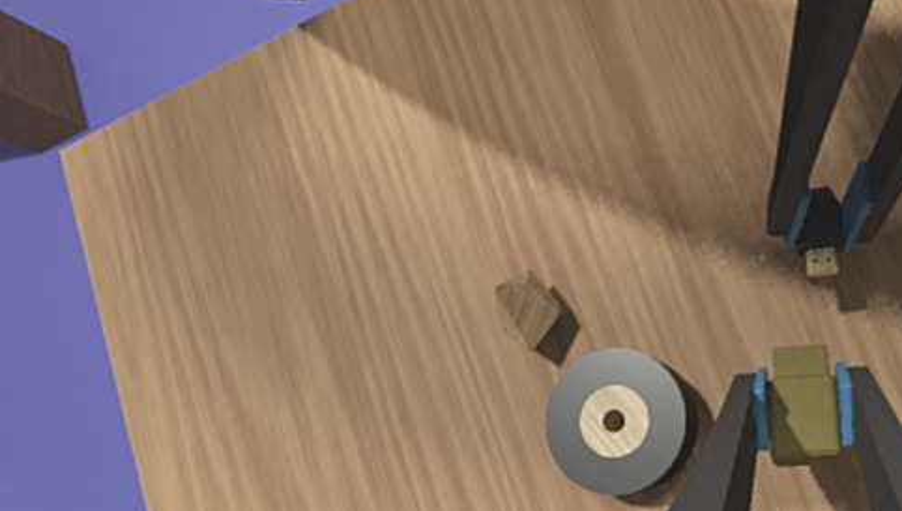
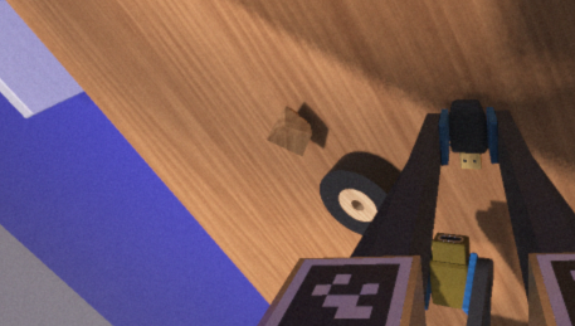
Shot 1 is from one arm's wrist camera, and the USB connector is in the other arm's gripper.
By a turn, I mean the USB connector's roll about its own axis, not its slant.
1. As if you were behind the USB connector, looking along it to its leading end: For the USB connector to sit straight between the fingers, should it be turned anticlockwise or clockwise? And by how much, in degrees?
Anticlockwise, 17 deg
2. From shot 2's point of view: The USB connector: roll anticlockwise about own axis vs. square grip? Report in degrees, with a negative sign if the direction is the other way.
-17
